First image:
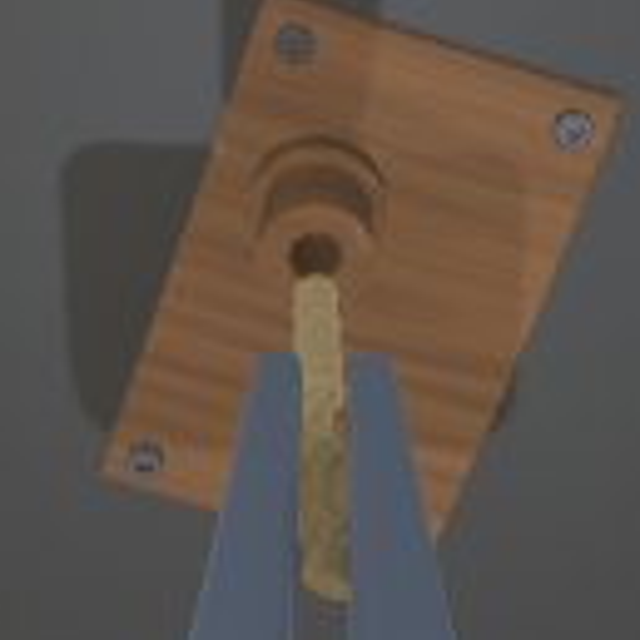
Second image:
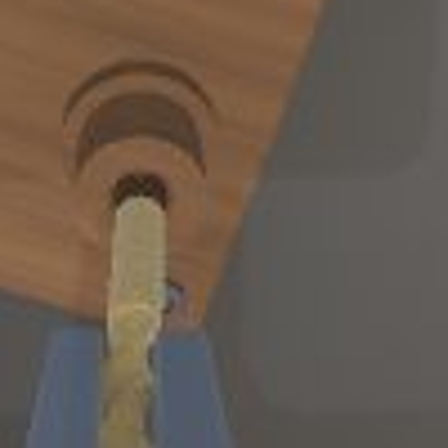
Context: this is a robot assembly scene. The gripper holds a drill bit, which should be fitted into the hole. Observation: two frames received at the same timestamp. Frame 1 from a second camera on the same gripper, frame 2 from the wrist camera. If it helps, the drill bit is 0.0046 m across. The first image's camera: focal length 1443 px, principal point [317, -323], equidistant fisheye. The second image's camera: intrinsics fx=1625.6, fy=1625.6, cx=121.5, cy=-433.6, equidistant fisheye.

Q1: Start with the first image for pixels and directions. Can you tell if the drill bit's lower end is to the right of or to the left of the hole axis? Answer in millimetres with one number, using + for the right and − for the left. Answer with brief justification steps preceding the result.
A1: Leading end at [315, 291], hole at [315, 259]
Gap along the axis ≈ 7.0 mm
Pushed straight in, it lands at [316, 267]
Its miss has a component of 0.5 px to the right
Scale that way ≈ 8.61 px/mm
Offset = 0.5 / 8.61 = 0.1 mm
Answer: 0.1
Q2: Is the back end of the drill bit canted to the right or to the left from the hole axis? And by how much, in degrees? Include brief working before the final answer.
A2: Leading end at [315, 291]
50 mm back along its center line: [325, 536]
If it were straight, that would be at [310, 534]
The difference has a component of 15.2 px to the right
At about 12.54 px/mm, that's 15.2 / 12.54 = 1.2 mm
Its back end leans asin(1.2 / 50) = 1° that way, so its leading end points to the left
Answer: Right, 1°
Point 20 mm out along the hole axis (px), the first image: [314, 332]
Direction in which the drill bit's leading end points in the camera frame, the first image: [-0.02, 0.00, 1.00]
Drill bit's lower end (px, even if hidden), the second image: [140, 215]
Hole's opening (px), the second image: [140, 199]
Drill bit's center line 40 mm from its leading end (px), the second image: [129, 408]
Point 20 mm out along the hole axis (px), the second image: [141, 279]
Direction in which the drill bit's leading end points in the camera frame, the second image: [0.03, 0.01, 1.00]
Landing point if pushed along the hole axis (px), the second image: [140, 189]
